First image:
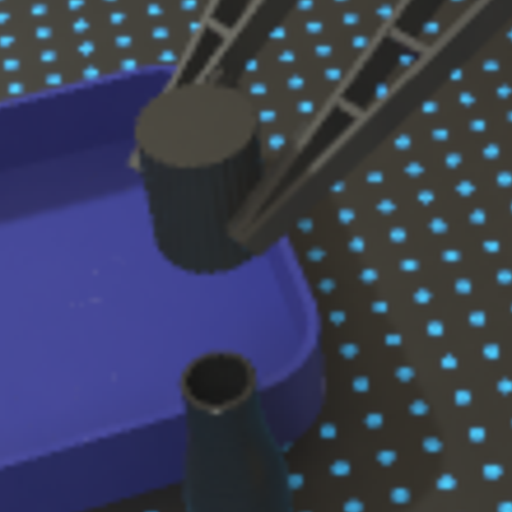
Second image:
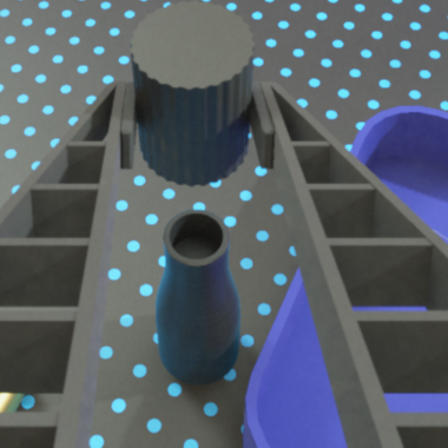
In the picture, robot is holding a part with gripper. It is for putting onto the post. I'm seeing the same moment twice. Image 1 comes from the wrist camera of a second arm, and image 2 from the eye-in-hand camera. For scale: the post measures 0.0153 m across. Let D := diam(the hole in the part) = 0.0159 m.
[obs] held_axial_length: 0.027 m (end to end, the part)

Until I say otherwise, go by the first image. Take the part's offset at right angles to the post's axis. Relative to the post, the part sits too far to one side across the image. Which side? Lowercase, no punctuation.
right
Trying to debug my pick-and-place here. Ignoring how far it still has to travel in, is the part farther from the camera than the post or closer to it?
Farther
